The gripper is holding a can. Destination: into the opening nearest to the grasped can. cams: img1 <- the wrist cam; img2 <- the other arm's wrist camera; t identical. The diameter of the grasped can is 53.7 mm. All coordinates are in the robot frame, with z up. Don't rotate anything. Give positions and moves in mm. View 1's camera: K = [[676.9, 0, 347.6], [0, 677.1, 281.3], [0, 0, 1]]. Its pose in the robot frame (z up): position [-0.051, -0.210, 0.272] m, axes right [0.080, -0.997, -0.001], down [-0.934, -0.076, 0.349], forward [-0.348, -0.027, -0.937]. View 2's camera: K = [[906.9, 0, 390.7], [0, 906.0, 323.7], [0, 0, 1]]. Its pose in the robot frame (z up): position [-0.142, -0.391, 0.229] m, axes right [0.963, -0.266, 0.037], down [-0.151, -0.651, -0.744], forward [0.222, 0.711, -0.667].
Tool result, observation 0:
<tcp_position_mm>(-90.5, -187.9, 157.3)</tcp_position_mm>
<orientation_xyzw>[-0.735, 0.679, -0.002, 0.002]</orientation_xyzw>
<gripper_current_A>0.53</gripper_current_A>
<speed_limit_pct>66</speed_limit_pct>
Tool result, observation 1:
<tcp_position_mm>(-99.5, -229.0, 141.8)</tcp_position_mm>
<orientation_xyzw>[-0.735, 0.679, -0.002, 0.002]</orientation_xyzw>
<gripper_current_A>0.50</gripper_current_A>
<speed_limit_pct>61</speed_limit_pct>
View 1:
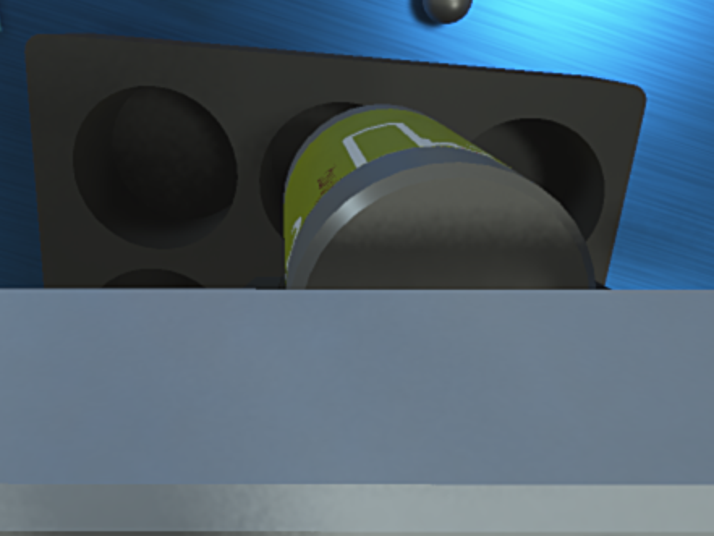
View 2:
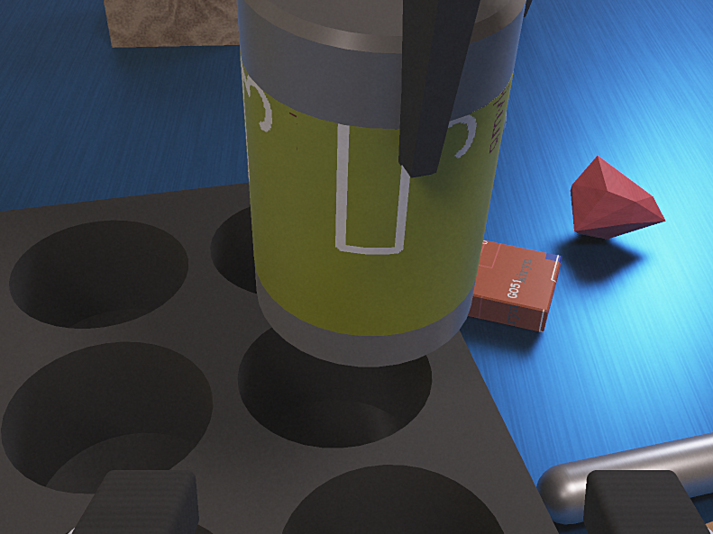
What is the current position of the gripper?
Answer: (-99.5, -229.0, 141.8)
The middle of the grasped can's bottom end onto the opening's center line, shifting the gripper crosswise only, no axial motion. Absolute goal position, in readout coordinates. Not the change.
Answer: (-104.7, -218.2, 141.8)
